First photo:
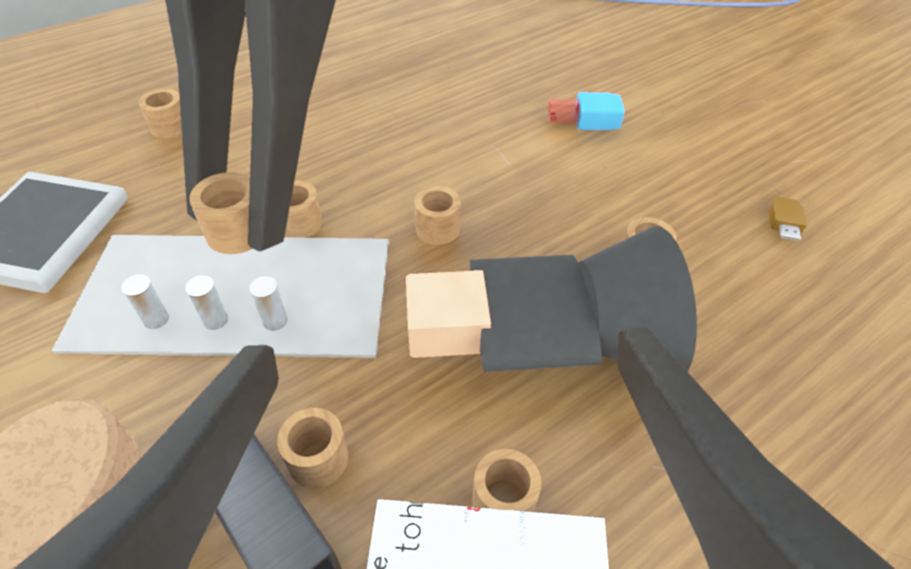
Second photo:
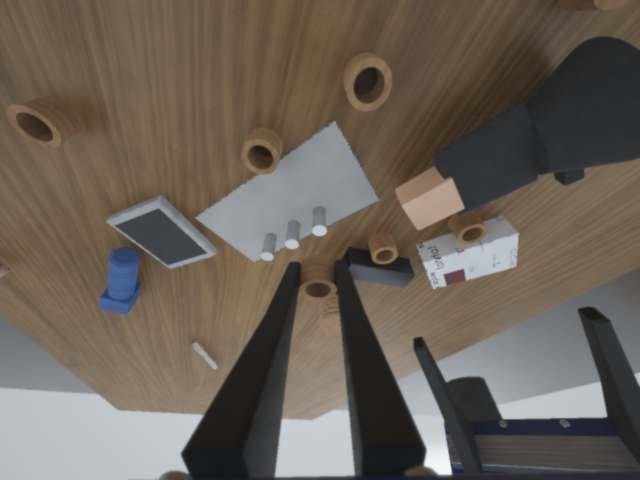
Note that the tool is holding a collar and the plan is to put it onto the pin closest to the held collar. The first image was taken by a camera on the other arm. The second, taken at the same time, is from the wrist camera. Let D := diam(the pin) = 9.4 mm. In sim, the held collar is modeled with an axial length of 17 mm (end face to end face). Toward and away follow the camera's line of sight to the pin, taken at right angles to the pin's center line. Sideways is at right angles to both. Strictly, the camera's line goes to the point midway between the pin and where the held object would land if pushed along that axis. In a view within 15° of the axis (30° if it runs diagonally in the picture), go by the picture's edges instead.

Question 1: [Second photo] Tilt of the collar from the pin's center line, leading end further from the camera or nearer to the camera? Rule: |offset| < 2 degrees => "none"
none
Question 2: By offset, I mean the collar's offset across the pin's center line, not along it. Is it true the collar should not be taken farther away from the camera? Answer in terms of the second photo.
Yes
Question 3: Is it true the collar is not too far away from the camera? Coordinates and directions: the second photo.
No
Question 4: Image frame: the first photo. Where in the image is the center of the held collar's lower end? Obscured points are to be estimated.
[237, 232]
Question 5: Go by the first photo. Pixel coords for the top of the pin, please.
[263, 286]
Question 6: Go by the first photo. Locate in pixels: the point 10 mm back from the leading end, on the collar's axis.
[229, 209]
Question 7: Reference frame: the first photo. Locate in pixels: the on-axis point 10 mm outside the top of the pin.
[256, 267]
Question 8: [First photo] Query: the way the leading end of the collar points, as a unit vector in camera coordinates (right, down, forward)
[-0.02, 0.65, 0.76]
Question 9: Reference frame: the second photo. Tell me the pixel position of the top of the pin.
[319, 230]
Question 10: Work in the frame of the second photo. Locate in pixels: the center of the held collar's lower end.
[317, 265]
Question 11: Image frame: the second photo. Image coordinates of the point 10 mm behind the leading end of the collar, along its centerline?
[317, 279]
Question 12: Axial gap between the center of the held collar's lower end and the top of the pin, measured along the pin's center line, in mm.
27.7 mm
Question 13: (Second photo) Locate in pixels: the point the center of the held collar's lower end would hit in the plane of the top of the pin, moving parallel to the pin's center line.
[317, 232]
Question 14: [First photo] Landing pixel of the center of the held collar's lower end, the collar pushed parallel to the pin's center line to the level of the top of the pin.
[257, 287]
